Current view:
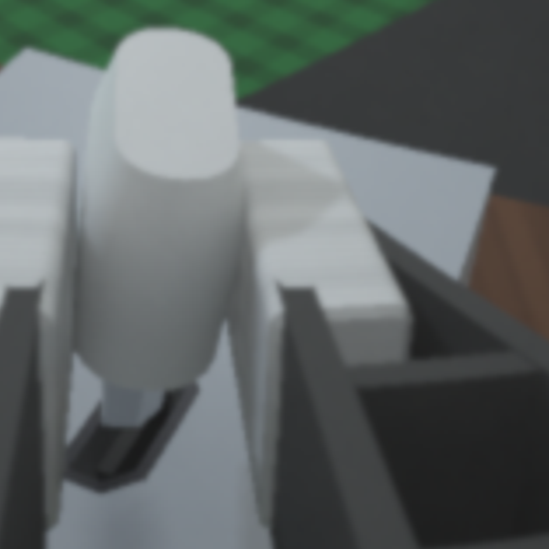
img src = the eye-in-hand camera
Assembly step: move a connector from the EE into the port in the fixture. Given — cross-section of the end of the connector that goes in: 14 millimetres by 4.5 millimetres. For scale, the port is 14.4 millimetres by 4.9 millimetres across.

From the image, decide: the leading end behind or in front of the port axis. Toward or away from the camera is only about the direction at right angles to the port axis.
Behind
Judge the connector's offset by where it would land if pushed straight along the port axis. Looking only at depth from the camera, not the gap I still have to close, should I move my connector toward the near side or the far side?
Toward the near side.
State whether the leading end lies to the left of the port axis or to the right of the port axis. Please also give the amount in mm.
Left, 0.3 mm
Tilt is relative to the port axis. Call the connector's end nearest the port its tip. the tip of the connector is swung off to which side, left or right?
left
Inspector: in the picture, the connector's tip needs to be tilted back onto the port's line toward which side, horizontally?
Right
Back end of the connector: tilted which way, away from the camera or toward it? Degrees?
Toward the camera, 3°
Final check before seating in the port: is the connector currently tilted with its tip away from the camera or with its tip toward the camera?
It is tilted with its tip 3° away from the camera.
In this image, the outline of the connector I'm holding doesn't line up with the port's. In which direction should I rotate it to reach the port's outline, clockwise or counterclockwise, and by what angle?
Clockwise, 26°.
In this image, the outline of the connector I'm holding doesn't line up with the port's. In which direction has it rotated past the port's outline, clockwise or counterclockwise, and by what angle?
Counterclockwise, 26°.
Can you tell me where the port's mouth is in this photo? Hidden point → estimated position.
(134,420)
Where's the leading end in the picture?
(130,359)
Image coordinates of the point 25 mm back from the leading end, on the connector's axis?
(170,128)
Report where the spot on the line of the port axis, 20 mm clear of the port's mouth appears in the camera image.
(135,250)
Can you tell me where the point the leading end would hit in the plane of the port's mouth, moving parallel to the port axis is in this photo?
(130,413)
